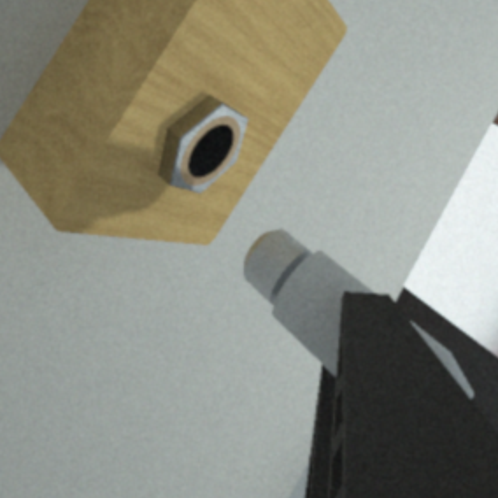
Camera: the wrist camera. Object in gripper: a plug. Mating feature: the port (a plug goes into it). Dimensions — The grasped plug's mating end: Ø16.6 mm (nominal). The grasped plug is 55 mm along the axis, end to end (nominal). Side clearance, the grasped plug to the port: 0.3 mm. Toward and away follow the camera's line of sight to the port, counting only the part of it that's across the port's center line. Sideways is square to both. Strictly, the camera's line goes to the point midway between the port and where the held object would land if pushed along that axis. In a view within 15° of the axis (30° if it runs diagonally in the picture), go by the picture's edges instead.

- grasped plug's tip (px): x=259, y=249
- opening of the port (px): x=211, y=151
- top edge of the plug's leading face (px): x=272, y=231
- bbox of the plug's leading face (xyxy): [243, 231, 273, 267]
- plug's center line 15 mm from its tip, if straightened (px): x=302, y=287
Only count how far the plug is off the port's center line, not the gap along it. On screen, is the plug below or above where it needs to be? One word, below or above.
below
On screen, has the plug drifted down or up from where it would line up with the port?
Down
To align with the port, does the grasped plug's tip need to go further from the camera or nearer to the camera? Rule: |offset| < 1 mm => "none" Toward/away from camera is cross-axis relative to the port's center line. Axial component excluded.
nearer
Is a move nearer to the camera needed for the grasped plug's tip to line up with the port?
yes
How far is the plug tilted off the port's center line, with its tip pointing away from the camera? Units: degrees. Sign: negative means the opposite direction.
0.0
